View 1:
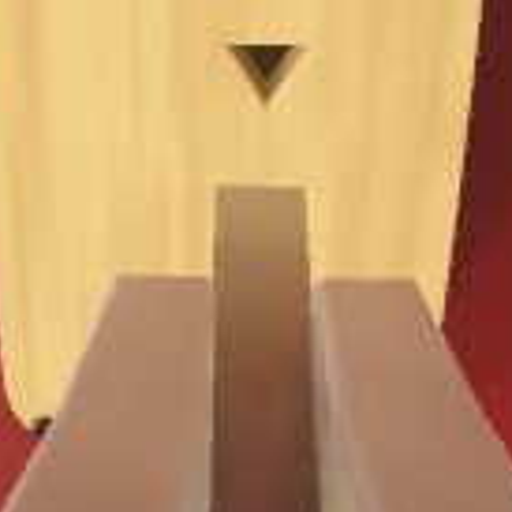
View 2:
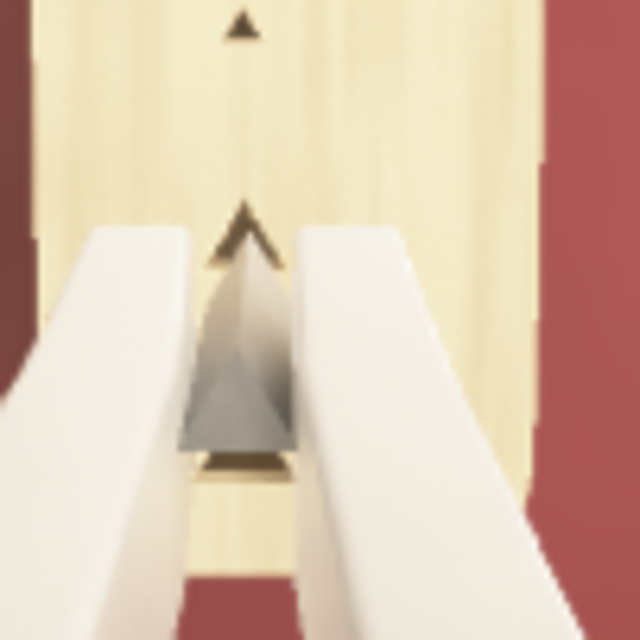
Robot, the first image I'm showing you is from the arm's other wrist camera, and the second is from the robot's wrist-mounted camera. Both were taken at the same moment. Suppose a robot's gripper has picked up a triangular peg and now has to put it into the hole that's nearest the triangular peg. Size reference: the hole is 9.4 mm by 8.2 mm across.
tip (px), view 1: (259, 206)
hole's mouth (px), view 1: (268, 66)
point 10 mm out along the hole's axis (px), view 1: (269, 113)
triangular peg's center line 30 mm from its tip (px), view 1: (262, 416)
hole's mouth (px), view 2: (243, 246)
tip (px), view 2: (249, 280)
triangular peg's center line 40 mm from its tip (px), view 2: (240, 384)
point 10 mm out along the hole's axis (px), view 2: (241, 262)
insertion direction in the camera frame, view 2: [0.00, -0.06, 1.00]
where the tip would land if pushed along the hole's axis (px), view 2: (254, 237)
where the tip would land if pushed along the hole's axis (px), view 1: (257, 74)
